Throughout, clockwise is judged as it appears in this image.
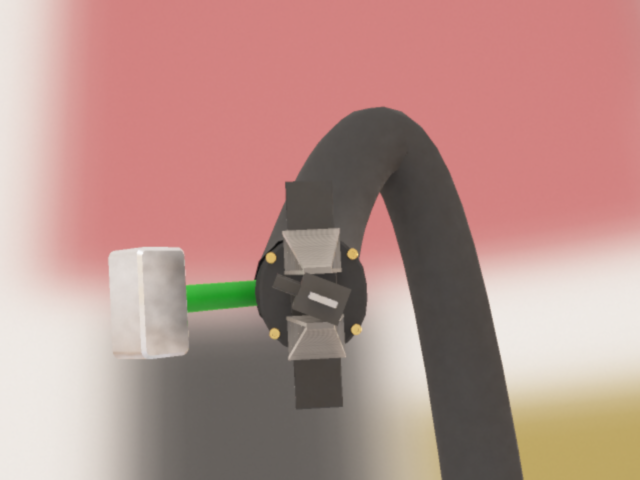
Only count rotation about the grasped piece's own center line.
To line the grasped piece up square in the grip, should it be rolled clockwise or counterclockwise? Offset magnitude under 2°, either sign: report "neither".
counterclockwise
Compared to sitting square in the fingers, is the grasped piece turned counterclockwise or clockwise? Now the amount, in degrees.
clockwise, 24°
